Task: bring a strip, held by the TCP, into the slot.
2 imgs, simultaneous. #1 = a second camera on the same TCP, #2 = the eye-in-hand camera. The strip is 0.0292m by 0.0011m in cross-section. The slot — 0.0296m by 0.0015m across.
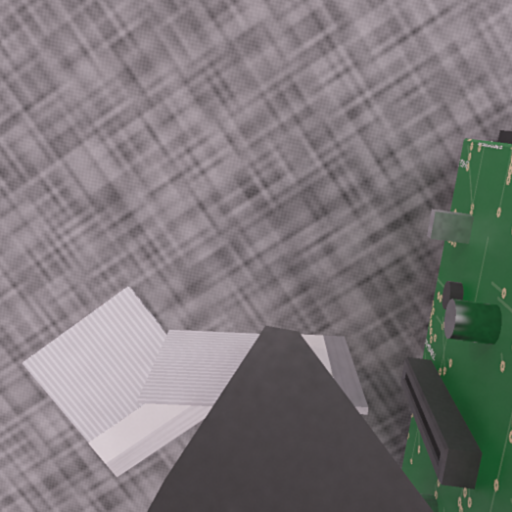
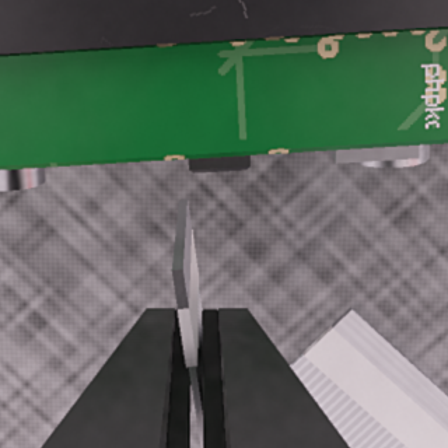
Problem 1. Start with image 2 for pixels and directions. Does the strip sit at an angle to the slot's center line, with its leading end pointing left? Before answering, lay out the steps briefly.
Leading end at x=180, y=229
10 mm back along its center line: x=193, y=313
If it were straight, that would be at x=186, y=313
The difference has a component of 6.8 px right
At about 8.76 px/mm, that's 6.8 / 8.76 = 0.8 mm
Its back end leans asin(0.8 / 10) = 5° that way, so its leading end points left
So: Yes
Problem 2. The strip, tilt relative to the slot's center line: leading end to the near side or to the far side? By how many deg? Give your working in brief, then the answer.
Leading end at x=180, y=229
10 mm back along its center line: x=193, y=313
If it were straight, that would be at x=186, y=313
The difference has a component of 1.5 px to the near side
At about 3.44 px/mm, that's 1.5 / 3.44 = 0.4 mm
Its back end leans asin(0.4 / 10) = 2° that way, so its leading end points to the far side
So: Far side, 2 degrees
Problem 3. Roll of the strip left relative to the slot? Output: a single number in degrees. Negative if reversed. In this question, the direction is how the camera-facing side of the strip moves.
0
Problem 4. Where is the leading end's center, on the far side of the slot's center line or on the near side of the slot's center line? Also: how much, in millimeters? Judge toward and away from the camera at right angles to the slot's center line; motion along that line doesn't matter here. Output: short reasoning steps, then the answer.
Image 2: leading end at x=180, y=229, slot at x=216, y=134
Image 1: leading end at x=354, y=370, slot at x=419, y=410
Let g be the gap along the axis, d the offset away from image 2's camera, and s the offset to the right in image 2
s ≈ -4.5 mm
In image 2 it looks 10.4 mm out along the axis: 0.98 g - 0.2 d = 10.4
In image 1 it looks -5.1 mm across the axis (down is positive): -0.43 d + 0.9 s = -5.1
Solving: g = 11.1 mm, d = 2.4 mm
So: Far side, 2.4 mm
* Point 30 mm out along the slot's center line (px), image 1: x=235, y=386
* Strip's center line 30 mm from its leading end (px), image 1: x=171, y=362
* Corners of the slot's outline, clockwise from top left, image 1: x=404, y=370, x=439, y=453, x=437, y=463, x=403, y=378
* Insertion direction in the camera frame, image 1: [0.99, 0.13, -0.01]
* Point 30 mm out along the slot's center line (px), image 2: x=231, y=391
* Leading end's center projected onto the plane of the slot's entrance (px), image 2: x=174, y=132
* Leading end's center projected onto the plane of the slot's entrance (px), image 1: x=421, y=379
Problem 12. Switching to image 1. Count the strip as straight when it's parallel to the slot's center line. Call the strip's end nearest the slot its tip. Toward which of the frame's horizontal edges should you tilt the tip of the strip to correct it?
Toward the bottom edge
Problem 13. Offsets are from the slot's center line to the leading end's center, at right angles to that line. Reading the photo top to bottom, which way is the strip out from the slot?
Toward the top
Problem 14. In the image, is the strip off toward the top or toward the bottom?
Top
